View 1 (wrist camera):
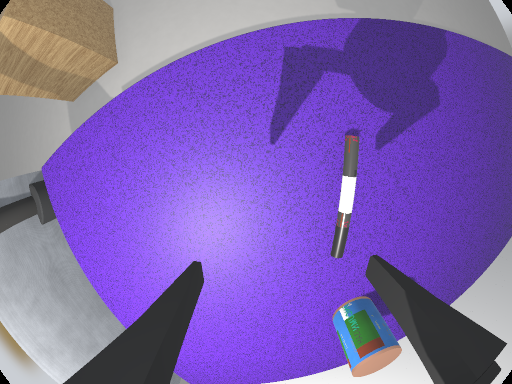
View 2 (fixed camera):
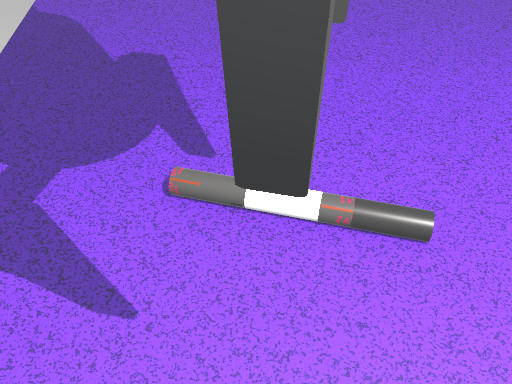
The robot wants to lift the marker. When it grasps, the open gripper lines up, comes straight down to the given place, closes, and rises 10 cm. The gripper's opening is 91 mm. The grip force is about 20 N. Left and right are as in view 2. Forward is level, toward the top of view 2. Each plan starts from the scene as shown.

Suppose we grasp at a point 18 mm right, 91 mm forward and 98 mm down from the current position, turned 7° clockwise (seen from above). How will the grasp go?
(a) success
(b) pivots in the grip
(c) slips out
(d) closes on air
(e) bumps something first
d

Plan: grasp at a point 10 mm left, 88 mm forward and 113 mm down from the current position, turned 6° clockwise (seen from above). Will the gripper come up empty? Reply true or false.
false

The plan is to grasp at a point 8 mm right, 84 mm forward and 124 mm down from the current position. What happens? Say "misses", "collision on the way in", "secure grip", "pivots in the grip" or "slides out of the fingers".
collision on the way in

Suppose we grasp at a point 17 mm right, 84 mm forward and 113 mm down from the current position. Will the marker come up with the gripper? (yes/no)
yes

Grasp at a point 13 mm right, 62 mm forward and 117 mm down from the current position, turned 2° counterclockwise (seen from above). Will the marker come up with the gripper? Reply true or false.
true

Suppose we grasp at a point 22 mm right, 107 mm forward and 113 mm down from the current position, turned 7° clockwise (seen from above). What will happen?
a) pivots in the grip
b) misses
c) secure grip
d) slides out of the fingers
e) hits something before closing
c

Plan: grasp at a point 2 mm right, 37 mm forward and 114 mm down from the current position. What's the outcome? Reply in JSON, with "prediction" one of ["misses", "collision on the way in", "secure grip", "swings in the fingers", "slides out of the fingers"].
{"prediction": "collision on the way in"}

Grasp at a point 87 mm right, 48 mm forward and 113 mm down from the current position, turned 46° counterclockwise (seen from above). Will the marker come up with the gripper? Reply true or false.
false
